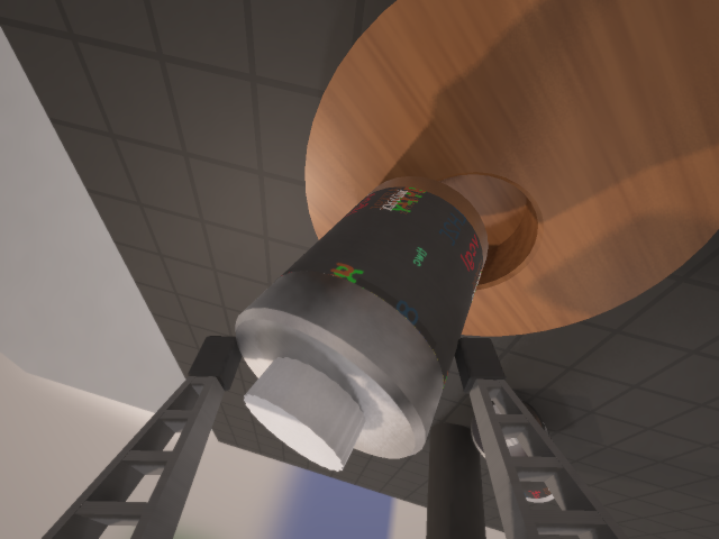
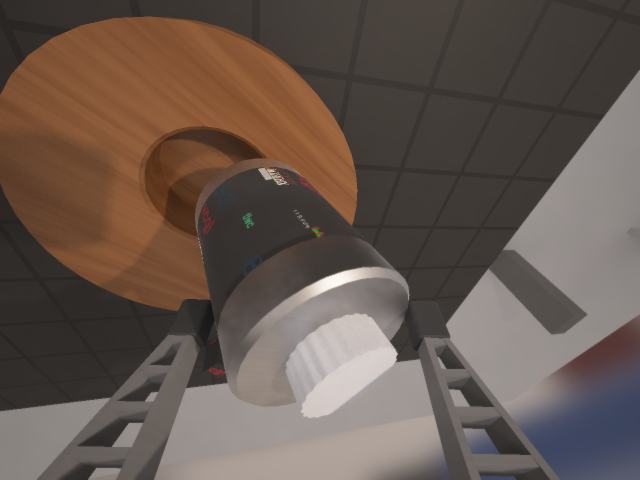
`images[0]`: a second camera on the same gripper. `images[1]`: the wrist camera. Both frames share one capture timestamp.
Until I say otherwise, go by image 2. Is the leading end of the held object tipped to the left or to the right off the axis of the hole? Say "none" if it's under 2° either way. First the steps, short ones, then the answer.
Leading end at [258, 214]
50 mm back along its center line: [290, 272]
If it were straight, that would be at [259, 281]
The difference has a component of 29.8 px to the right
At about 2.4 px/mm, that's 29.8 / 2.4 = 12.4 mm
Its rear end leans asin(12.4 / 50) = 14° that way, so its leading end points to the left
=> left

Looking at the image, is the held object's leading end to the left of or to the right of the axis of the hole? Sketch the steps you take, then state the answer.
Leading end at [258, 214], hole at [214, 194]
Gap along the axis ≈ 14.1 mm
Pushed straight in, it lands at [258, 201]
Its miss has a component of 43.9 px to the right
Scale that way ≈ 1.81 px/mm
Offset = 43.9 / 1.81 = 24.3 mm
=> right

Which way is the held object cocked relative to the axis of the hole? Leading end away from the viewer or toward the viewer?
away

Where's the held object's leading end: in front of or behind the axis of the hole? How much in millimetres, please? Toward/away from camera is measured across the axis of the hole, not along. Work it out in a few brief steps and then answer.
Image 2: leading end at [258, 214], hole at [214, 194]
Image 1: leading end at [418, 238], hole at [462, 240]
Let g be the gap along the axis, d the offset away from image 2's camera, and s the offset to the right in image 2
s ≈ 24.2 mm
In image 2 it looks 4.4 mm out along the axis: 0.51 g + 0.85 d - 0.13 s = 4.4
In image 1 it looks -2.7 mm out along the axis: 0.57 g - 0.7 d - 0.43 s = -2.7
Solving: g = 14.1 mm, d = 0.4 mm
=> behind, 0.4 mm
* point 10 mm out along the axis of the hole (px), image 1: [463, 251]
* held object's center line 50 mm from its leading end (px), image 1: [373, 308]
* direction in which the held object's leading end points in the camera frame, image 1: [0.47, -0.59, 0.66]
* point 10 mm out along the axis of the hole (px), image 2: [212, 203]
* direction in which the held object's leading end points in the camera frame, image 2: [-0.44, -0.56, 0.70]
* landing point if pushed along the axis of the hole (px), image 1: [420, 223]
